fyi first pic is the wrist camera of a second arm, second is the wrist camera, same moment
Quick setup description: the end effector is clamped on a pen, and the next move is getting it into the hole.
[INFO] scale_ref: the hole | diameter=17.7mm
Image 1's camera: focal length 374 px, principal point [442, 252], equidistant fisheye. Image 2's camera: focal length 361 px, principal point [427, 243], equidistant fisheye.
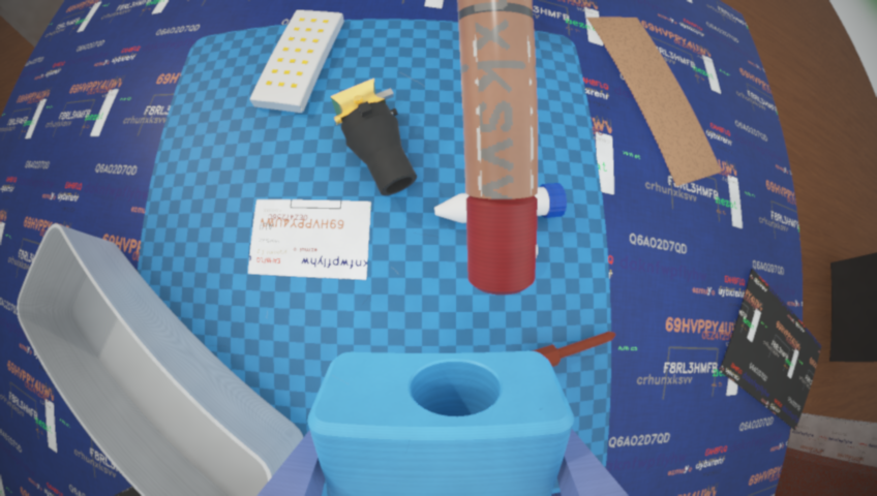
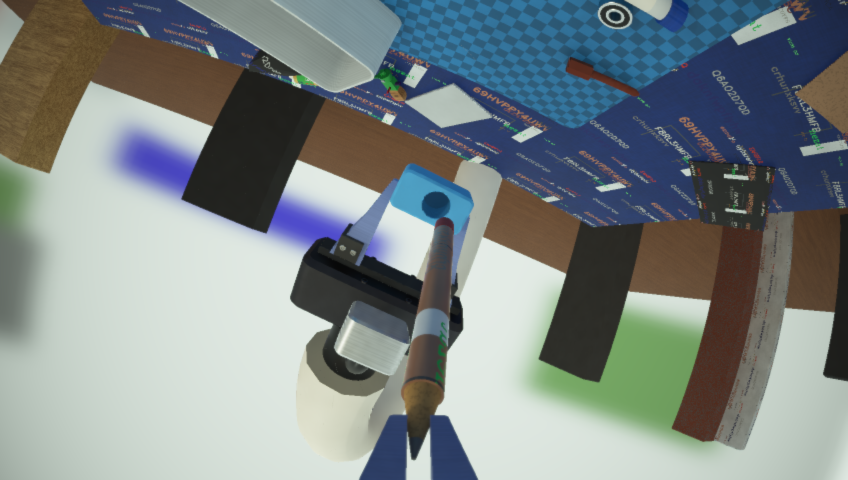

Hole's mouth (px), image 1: [455, 384]
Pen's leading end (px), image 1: [501, 283]
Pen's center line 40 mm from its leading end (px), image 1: [496, 26]
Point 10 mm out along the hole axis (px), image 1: [456, 342]
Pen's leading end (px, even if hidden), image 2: [444, 225]
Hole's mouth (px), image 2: [436, 205]
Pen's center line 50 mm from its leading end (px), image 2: [439, 262]
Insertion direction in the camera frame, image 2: [0.03, -0.37, 0.93]
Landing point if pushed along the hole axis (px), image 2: [444, 214]
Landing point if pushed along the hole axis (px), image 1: [492, 393]
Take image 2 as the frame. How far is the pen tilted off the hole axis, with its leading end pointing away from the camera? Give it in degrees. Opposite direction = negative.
0
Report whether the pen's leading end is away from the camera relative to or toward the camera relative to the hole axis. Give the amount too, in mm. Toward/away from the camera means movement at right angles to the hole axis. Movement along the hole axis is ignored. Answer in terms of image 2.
Away, 6 mm
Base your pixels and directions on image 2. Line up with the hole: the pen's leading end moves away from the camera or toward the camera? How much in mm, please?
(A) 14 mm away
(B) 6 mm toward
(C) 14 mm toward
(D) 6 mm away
B
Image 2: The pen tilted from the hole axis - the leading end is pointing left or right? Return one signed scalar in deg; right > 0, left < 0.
+3
